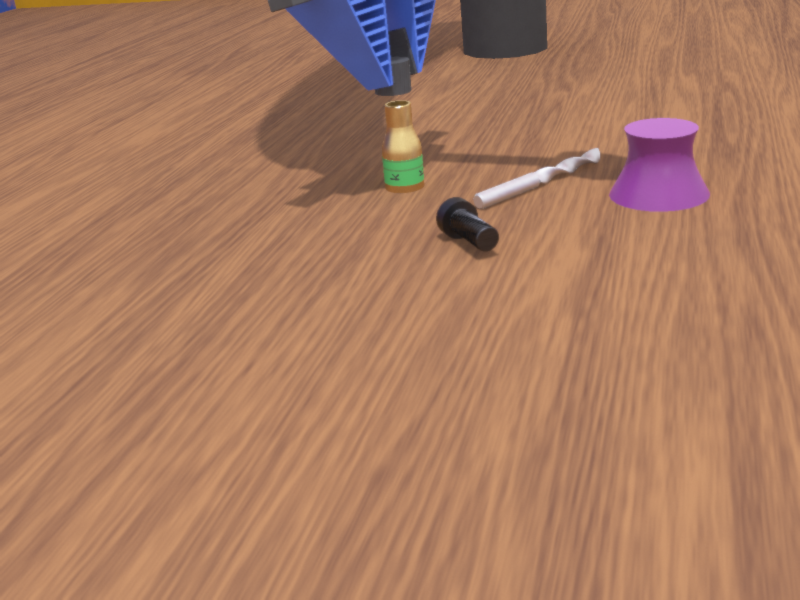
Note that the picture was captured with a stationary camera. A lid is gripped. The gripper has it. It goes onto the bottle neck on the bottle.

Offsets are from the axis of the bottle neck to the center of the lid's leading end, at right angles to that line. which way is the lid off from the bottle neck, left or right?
left
